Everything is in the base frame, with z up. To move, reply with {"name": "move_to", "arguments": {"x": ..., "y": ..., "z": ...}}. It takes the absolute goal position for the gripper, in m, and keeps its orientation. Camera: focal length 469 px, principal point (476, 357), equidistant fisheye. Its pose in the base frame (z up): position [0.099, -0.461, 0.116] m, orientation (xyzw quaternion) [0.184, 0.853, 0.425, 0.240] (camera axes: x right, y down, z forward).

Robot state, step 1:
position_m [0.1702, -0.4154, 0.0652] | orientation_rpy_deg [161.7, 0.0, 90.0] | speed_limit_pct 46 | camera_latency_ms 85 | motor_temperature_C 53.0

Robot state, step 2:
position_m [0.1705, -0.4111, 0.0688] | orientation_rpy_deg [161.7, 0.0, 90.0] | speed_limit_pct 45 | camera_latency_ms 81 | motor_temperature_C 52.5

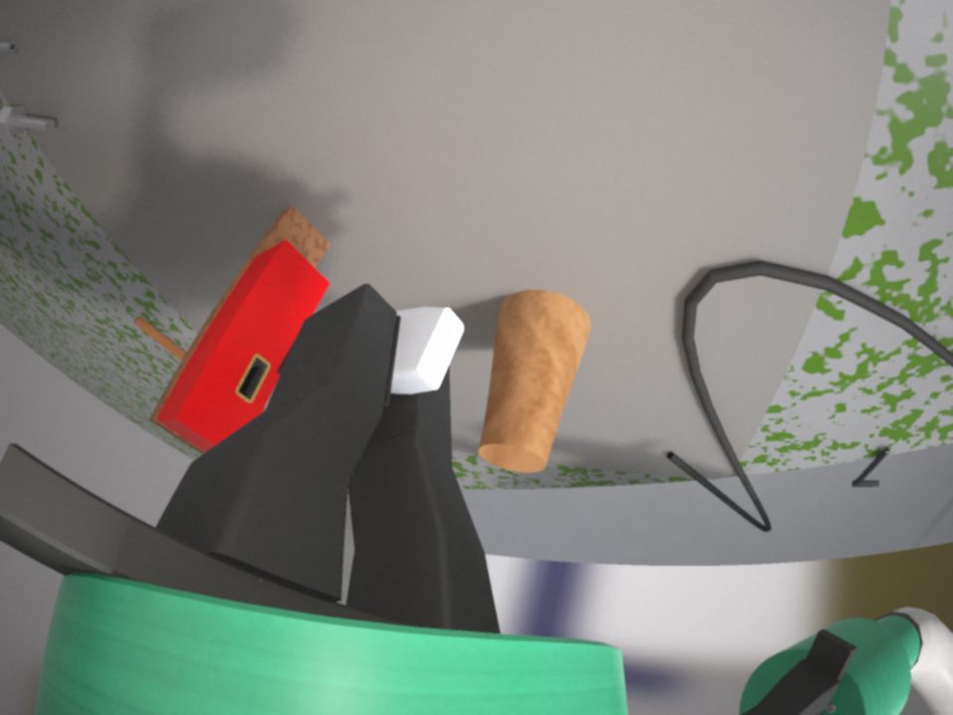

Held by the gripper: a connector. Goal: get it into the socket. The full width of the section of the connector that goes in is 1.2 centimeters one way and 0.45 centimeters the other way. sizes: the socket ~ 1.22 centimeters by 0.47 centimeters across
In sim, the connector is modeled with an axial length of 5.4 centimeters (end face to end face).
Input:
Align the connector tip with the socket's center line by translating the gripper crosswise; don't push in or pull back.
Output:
{"name": "move_to", "arguments": {"x": 0.1705, "y": -0.4108, "z": 0.0735}}
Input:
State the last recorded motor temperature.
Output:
52.5 C
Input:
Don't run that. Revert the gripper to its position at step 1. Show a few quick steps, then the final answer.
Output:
Now at [0.1705, -0.4111, 0.0688]
Move by [-0.0003, -0.0043, -0.0036]
x: 0.1705 - 0.0003 = 0.1702
y: -0.4111 - 0.0043 = -0.4154
z: 0.0688 - 0.0036 = 0.0652
Answer: {"name": "move_to", "arguments": {"x": 0.1702, "y": -0.4154, "z": 0.0652}}
